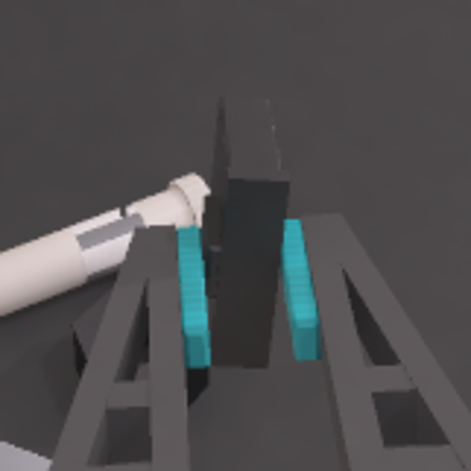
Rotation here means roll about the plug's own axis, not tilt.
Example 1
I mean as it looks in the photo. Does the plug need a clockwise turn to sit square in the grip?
No
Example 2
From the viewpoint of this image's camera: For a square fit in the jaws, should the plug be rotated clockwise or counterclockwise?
Counterclockwise
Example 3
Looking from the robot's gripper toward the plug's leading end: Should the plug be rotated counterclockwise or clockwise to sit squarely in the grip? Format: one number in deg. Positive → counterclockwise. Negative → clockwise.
8
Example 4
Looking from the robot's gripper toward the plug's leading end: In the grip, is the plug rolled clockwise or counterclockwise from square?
Clockwise
